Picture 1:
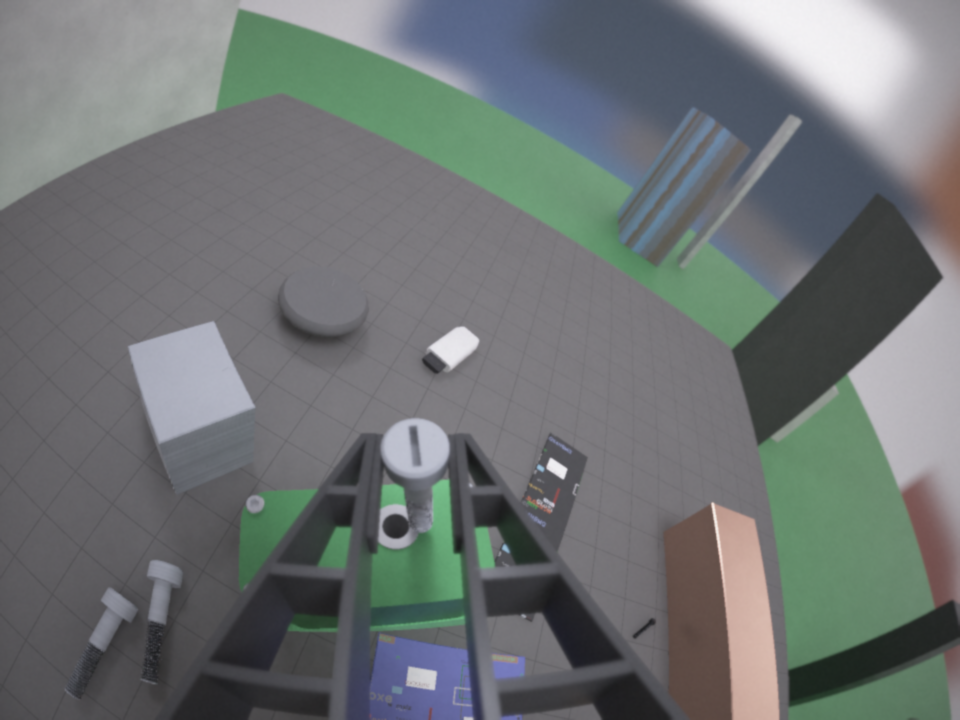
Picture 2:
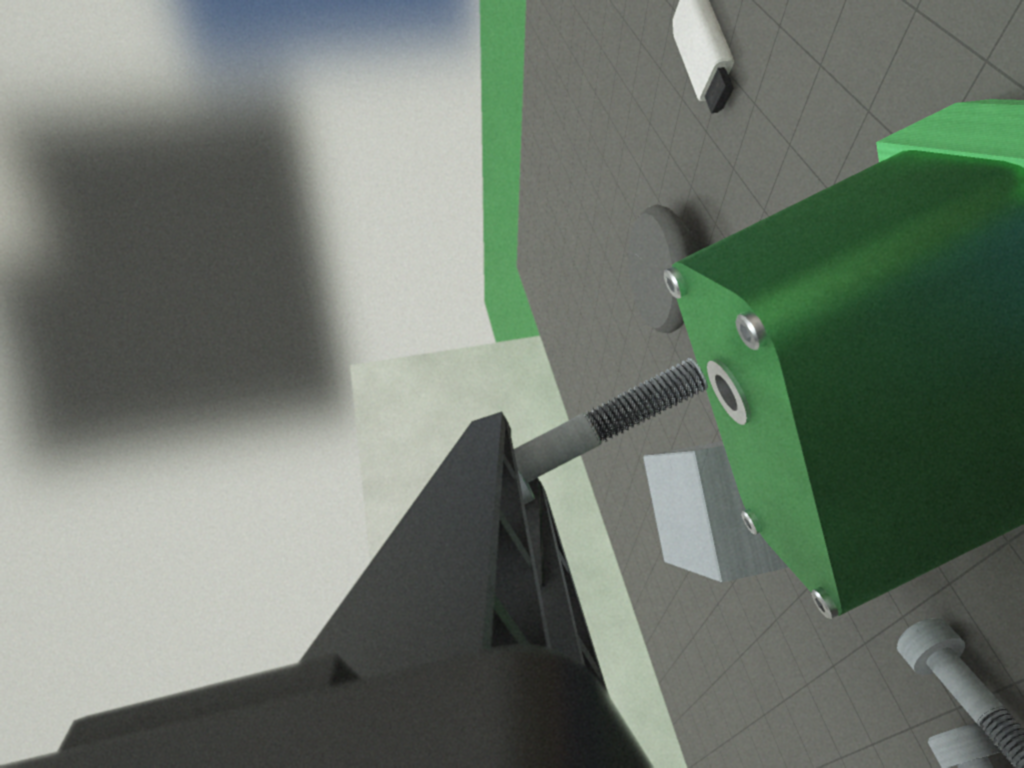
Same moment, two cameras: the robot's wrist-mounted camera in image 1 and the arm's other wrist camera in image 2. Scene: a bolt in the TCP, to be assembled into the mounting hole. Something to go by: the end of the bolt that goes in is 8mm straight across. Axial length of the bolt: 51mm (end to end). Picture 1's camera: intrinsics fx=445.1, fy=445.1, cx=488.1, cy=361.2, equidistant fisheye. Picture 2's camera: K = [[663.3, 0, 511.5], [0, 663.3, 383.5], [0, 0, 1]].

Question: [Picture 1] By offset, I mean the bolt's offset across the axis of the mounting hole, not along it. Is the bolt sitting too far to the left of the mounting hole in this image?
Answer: No
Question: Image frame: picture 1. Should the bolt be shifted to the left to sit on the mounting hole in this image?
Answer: Yes
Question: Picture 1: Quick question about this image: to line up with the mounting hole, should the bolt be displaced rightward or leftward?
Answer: It should be displaced leftward.
